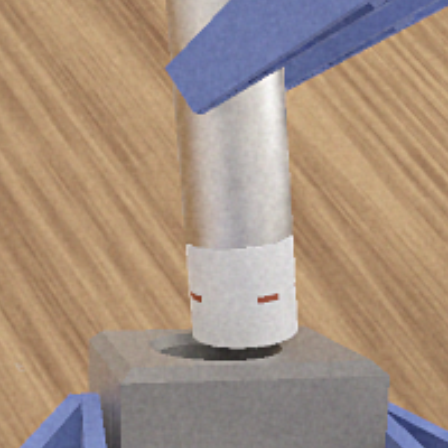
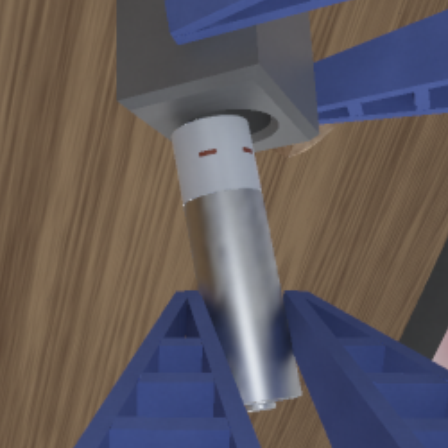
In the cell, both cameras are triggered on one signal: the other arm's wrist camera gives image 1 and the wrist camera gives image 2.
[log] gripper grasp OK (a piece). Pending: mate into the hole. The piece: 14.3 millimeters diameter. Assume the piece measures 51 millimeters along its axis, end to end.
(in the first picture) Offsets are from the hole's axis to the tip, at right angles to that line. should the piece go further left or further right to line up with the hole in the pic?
further left
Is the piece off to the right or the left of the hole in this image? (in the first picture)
The right
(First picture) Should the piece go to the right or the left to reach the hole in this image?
The left
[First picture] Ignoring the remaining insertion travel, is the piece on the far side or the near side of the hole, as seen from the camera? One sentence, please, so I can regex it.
It is on the far side.
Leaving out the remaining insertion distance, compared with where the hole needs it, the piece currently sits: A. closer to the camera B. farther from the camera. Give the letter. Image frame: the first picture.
B
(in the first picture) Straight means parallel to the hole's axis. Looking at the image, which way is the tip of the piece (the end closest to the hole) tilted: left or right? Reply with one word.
right
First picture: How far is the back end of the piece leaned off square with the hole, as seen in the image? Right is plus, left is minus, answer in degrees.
-5°
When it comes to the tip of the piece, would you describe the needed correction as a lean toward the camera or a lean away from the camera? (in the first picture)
Toward
